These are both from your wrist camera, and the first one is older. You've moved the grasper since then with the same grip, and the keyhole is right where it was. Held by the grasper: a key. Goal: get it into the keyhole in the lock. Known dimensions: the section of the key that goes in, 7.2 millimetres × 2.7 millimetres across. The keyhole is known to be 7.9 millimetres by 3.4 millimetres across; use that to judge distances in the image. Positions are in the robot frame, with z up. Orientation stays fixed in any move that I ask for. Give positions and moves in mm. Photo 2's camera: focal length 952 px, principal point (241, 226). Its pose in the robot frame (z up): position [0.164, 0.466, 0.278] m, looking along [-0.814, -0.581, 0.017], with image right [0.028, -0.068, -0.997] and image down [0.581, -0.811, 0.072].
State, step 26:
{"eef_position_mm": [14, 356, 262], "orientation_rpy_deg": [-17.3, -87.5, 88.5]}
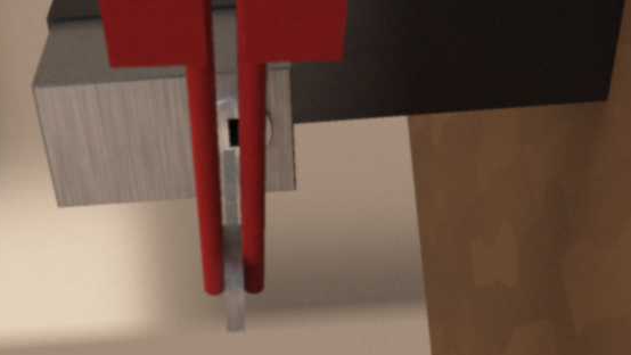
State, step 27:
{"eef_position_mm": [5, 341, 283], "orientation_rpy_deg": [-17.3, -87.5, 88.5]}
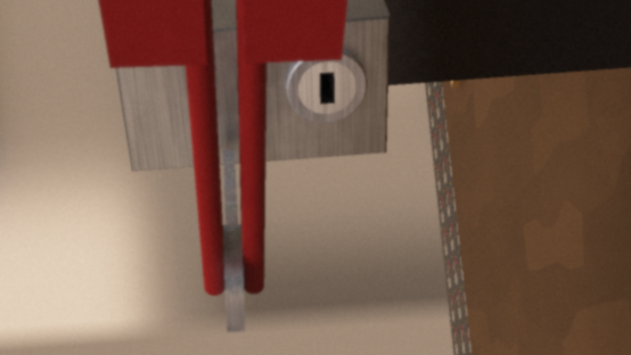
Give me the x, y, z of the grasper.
[5, 341, 283]
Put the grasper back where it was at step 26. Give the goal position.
[14, 356, 262]
